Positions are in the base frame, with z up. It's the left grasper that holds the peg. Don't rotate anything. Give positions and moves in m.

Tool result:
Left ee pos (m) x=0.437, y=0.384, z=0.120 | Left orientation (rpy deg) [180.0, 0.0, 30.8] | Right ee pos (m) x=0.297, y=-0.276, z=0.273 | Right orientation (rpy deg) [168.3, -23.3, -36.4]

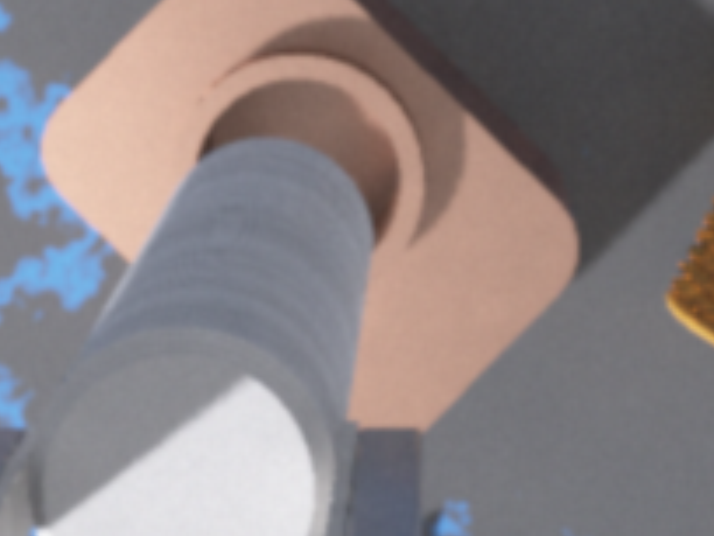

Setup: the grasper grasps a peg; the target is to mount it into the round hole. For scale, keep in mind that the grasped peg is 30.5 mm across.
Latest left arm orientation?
[180.0, 0.0, 30.8]
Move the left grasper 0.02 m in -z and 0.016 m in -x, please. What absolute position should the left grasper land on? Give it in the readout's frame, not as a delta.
x=0.421, y=0.384, z=0.100
